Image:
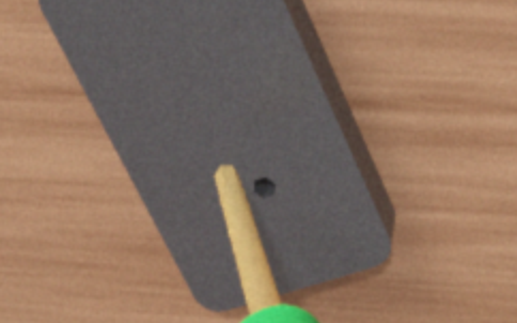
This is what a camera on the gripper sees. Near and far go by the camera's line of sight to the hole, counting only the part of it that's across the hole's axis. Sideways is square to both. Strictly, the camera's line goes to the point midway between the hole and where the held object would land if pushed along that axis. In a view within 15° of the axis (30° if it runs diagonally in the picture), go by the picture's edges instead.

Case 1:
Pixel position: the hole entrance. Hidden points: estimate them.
(264, 187)
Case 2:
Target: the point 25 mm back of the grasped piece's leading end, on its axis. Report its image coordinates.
(241, 227)
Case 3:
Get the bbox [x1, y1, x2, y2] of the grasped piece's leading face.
[215, 165, 237, 184]
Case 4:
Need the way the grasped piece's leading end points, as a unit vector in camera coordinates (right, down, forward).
[-0.21, -0.27, 0.94]
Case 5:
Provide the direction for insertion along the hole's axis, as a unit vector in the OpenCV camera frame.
[0.13, -0.38, 0.92]
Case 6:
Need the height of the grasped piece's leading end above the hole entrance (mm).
13 mm
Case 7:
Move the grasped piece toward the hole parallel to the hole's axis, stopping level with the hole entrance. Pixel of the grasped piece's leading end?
(242, 145)
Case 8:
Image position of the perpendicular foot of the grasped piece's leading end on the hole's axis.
(250, 219)
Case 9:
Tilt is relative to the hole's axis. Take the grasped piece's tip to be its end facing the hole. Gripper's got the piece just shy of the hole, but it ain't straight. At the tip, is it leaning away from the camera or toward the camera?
Away
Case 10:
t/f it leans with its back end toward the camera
true
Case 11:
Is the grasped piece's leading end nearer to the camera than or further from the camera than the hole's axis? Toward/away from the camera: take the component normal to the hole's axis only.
Nearer
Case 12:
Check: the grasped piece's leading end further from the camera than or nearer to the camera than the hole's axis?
Nearer
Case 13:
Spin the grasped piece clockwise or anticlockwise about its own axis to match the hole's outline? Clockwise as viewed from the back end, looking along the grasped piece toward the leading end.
Anticlockwise
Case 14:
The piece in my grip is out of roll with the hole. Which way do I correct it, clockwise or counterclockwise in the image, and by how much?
Counterclockwise, by 24°.
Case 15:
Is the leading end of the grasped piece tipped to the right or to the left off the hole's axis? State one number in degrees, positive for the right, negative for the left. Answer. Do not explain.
-14
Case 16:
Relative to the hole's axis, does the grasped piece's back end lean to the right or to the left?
Right
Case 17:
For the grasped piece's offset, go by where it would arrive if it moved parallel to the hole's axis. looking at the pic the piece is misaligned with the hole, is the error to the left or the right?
to the left
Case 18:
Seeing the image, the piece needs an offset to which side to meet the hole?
The right
